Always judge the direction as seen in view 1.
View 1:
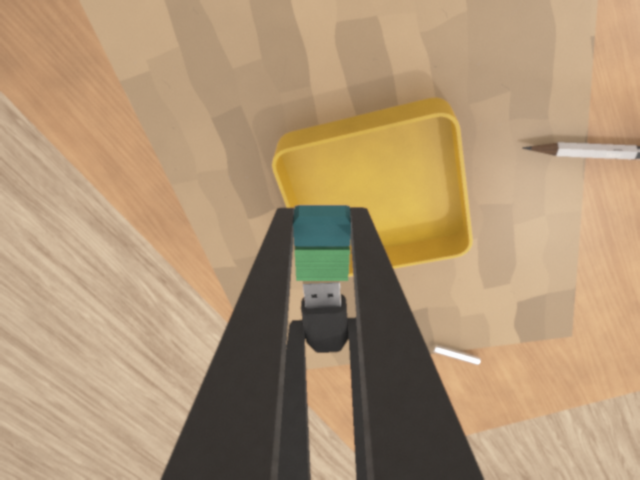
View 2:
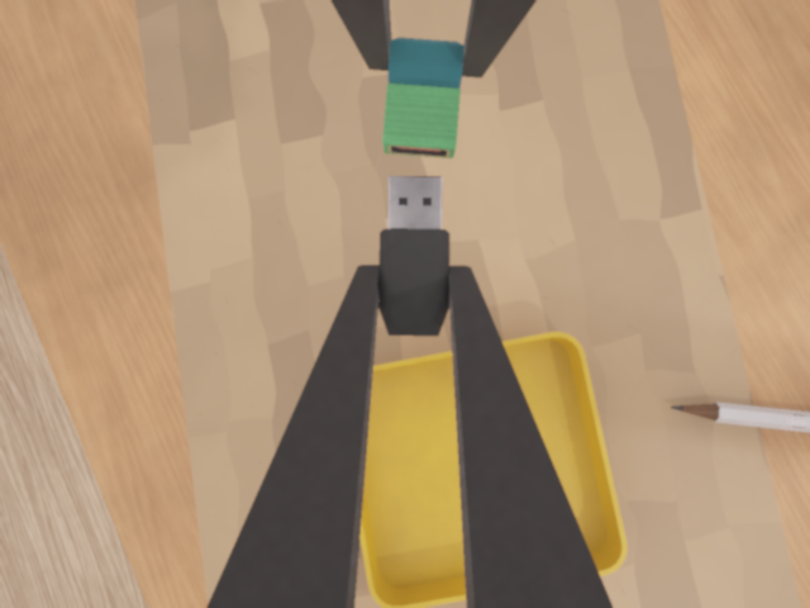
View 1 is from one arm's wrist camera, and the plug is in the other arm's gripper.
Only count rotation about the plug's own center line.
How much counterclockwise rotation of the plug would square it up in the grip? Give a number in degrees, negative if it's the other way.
0.0
